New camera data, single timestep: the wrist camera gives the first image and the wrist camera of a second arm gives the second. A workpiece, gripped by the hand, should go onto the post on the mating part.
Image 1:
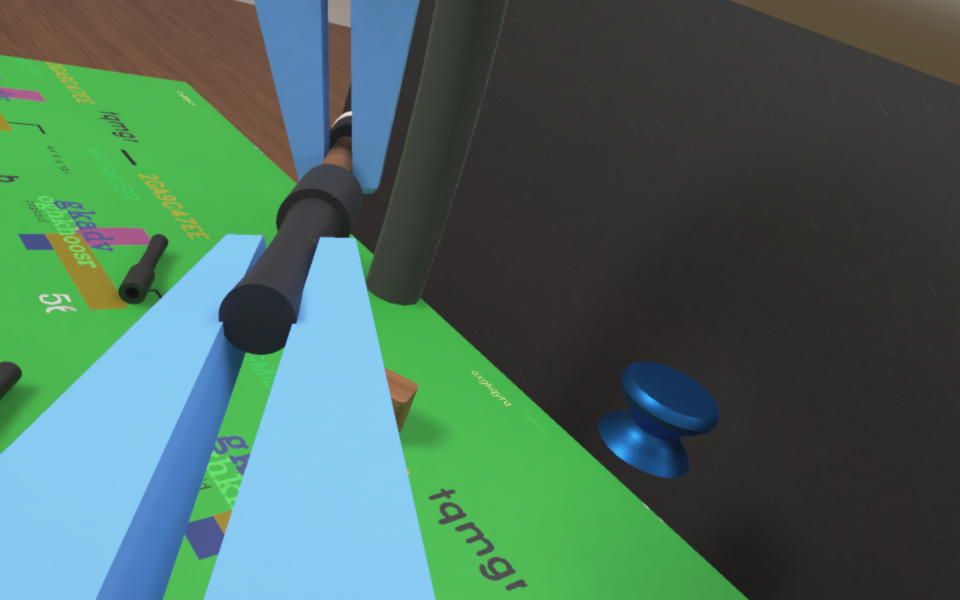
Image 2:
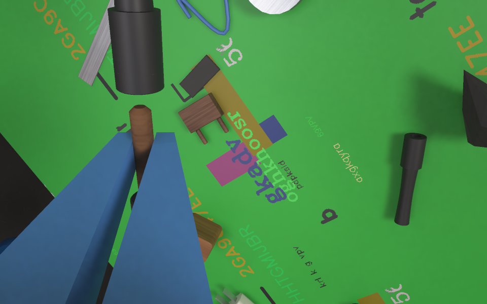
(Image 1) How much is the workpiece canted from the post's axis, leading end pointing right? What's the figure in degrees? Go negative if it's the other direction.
+1.3
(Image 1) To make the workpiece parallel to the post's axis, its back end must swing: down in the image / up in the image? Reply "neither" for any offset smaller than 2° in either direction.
neither
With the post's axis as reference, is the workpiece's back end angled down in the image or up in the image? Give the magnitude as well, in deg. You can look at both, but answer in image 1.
0.6° down
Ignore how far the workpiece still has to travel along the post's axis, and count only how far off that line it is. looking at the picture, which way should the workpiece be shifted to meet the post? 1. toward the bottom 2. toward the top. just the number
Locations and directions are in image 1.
2
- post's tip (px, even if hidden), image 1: (332, 174)
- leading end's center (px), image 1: (330, 195)
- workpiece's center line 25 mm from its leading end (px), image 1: (313, 225)
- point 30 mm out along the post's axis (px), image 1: (315, 204)
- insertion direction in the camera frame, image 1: [-0.05, -0.37, 0.93]
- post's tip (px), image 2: (139, 106)
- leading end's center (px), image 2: (140, 87)
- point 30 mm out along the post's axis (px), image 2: (129, 10)
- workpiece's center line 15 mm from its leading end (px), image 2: (136, 41)
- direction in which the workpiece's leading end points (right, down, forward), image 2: [-0.04, 0.89, 0.45]
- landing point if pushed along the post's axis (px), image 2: (141, 102)
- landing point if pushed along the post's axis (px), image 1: (333, 191)
